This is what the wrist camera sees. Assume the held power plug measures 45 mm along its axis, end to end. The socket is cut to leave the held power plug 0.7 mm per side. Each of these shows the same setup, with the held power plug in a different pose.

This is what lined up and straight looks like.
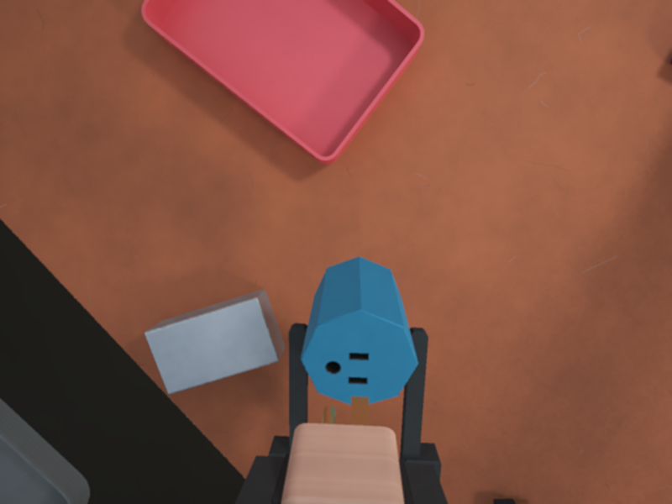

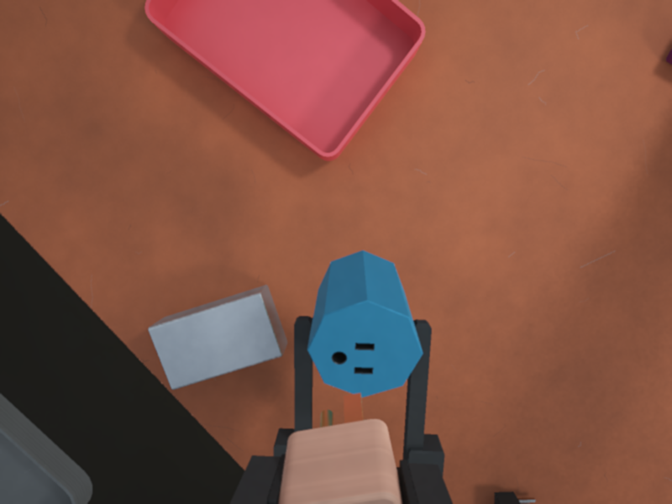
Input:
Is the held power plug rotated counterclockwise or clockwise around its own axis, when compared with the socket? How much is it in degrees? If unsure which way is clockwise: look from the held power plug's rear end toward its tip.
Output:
13° counterclockwise

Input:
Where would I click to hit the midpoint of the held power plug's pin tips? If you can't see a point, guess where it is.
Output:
(342, 410)

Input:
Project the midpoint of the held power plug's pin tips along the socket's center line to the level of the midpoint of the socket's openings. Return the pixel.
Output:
(343, 363)

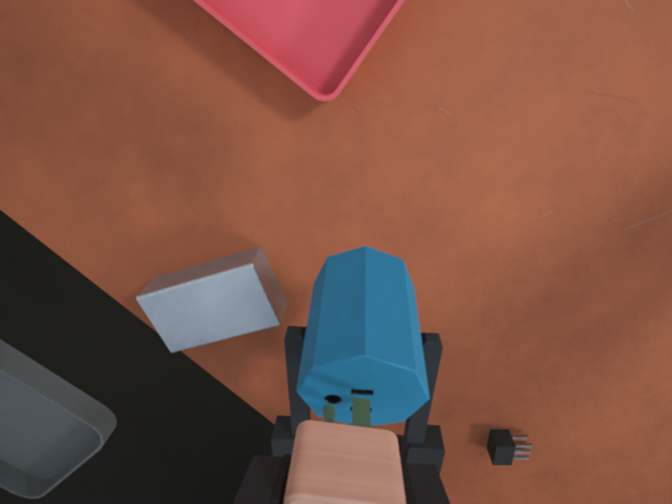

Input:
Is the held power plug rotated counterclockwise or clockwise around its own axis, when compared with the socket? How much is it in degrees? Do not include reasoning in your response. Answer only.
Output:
6° clockwise

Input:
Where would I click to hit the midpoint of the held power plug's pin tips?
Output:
(344, 410)

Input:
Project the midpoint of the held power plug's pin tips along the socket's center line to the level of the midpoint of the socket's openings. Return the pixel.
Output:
(345, 398)

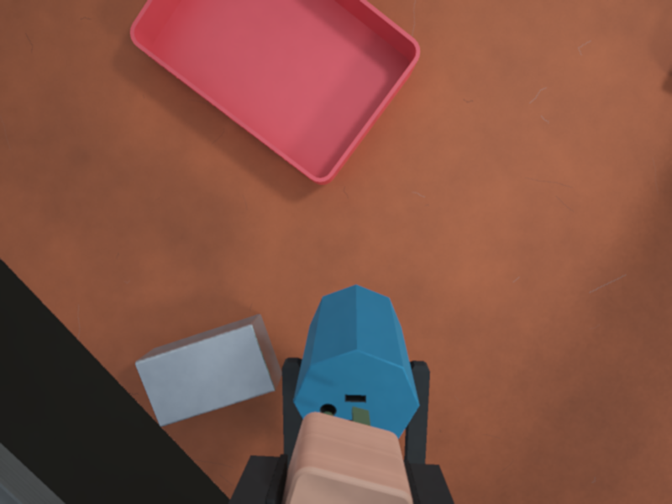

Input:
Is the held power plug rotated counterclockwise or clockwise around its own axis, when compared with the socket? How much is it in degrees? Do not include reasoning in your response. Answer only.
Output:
16° clockwise

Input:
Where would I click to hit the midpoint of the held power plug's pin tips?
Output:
(342, 420)

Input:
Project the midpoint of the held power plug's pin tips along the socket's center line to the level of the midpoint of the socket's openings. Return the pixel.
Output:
(342, 402)

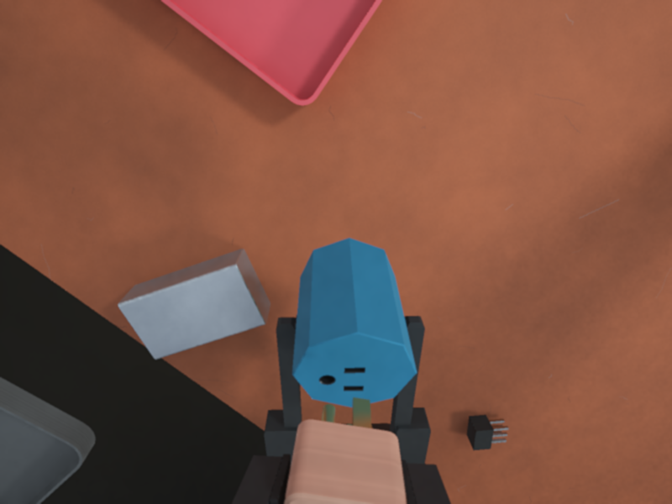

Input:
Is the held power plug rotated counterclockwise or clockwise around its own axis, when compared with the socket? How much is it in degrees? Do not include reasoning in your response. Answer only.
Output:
8° clockwise

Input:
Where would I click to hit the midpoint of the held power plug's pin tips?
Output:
(344, 410)

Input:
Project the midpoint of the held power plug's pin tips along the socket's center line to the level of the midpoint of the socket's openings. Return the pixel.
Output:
(343, 375)

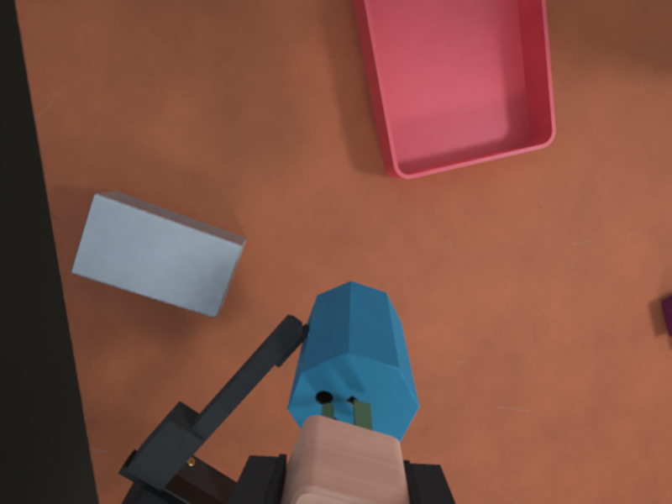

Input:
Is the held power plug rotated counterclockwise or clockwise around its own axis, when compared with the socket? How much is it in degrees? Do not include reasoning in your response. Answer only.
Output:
22° counterclockwise

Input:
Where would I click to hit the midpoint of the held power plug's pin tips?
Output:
(342, 411)

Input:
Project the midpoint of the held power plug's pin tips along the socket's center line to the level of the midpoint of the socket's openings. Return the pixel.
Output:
(343, 406)

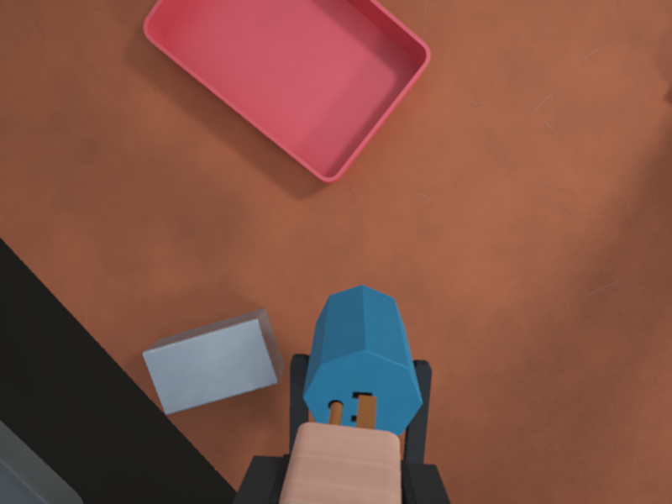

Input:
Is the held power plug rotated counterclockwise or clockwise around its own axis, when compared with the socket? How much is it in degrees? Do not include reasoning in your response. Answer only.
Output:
1° counterclockwise

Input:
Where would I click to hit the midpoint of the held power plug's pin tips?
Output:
(353, 407)

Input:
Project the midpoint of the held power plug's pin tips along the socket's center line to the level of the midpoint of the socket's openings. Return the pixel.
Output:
(353, 378)

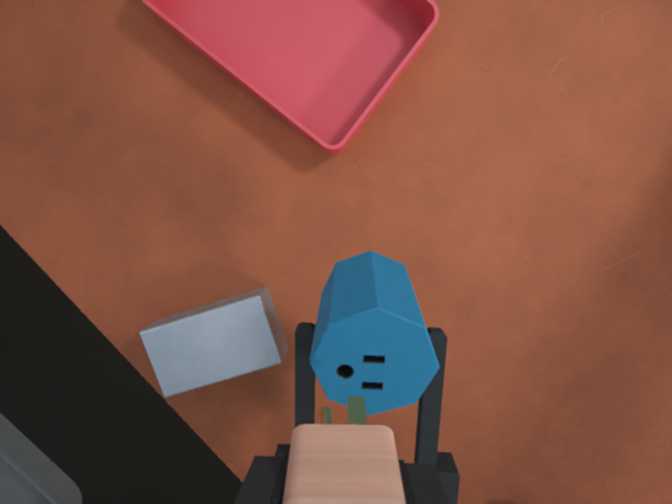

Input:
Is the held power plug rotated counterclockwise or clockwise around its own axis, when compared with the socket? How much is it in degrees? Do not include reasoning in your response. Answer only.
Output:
0°

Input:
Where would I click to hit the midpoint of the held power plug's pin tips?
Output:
(341, 410)

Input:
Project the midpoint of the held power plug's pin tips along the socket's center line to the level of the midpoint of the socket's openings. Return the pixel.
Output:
(342, 389)
